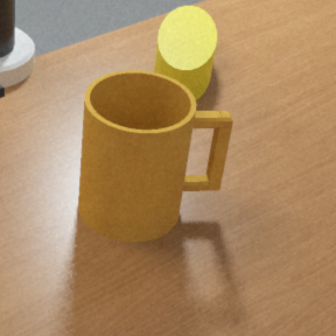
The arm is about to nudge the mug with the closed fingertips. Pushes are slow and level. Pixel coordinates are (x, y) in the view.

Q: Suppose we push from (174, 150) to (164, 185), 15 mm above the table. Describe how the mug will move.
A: It slides, and turns clockwise by about 20° (seen from above).
